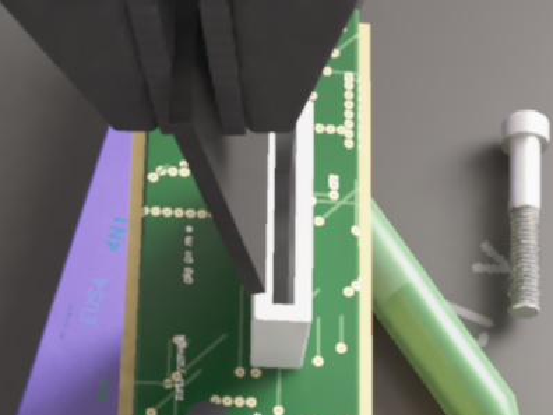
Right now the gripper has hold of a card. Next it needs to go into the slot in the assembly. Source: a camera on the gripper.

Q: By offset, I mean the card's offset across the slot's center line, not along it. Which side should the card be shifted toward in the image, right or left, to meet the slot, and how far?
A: Right, 3.0 mm
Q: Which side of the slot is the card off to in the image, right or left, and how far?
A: Left, 3.0 mm
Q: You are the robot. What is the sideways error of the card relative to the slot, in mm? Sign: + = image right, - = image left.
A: -3.0 mm
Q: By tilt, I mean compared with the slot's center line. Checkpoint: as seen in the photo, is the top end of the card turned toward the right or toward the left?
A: left
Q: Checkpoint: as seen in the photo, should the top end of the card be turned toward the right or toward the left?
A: right
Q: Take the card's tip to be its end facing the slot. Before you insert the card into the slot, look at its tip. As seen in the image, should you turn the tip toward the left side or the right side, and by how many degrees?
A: The left side, 14.3 degrees
